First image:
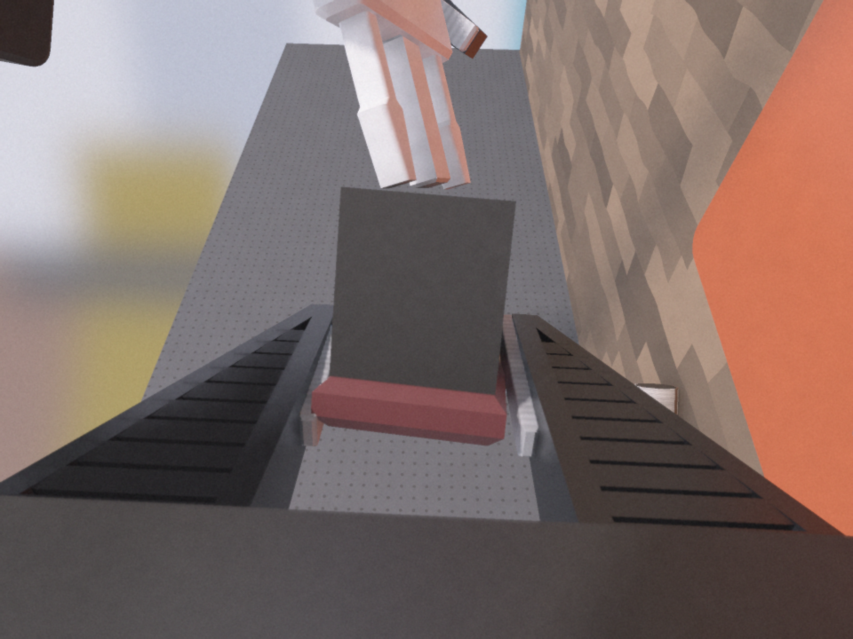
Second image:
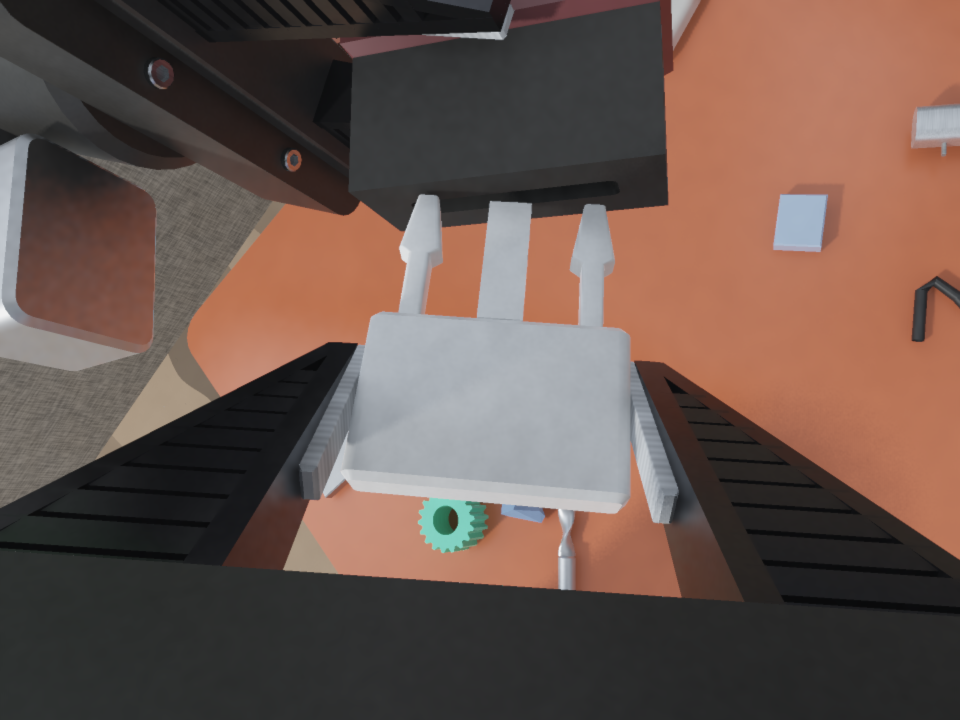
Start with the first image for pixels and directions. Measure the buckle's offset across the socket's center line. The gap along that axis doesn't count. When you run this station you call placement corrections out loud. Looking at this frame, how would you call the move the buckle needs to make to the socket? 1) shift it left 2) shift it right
2
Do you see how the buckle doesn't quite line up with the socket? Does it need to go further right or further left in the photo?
It needs to go further right.
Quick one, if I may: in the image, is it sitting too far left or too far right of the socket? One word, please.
left
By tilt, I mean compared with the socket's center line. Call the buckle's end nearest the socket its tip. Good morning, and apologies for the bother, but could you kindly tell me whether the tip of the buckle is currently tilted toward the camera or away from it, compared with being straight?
Toward
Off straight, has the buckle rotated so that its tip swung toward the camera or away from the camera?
Toward the camera
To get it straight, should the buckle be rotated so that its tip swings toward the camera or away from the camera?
Away from the camera
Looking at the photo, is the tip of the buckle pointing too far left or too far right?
It's pointing too far right.
